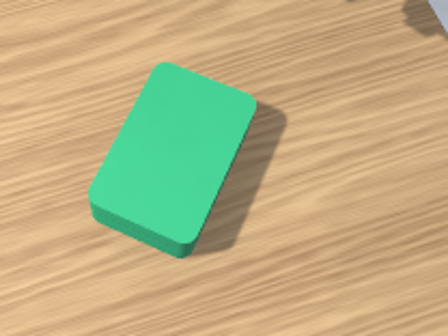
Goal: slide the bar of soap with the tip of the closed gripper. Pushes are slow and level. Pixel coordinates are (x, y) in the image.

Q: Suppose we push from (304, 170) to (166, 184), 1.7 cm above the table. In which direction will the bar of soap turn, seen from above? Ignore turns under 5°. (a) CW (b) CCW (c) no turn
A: a
